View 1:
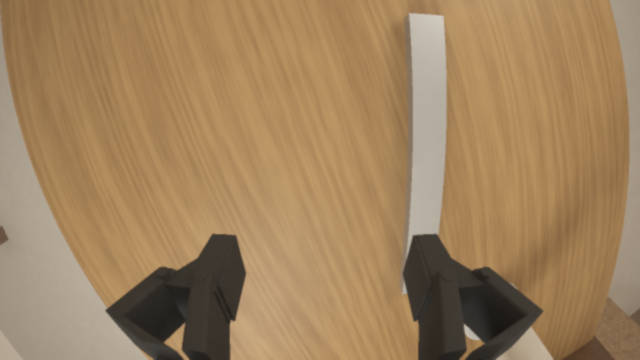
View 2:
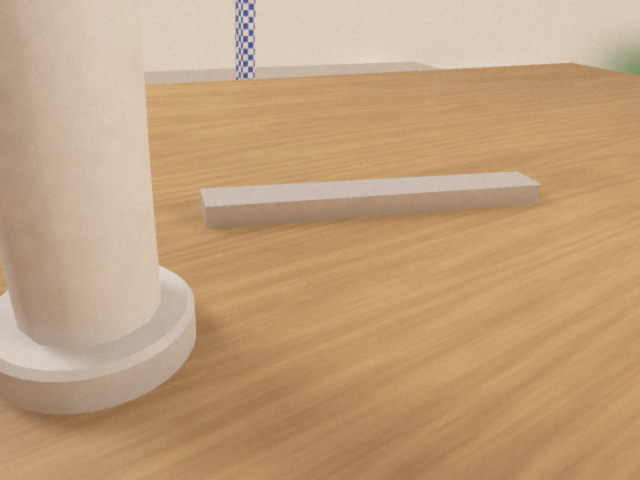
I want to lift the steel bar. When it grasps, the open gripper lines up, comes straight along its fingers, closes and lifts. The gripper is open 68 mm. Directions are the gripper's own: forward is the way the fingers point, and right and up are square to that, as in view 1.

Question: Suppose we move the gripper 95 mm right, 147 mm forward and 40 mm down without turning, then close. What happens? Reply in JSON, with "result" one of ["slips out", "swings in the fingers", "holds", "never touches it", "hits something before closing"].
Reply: {"result": "holds"}
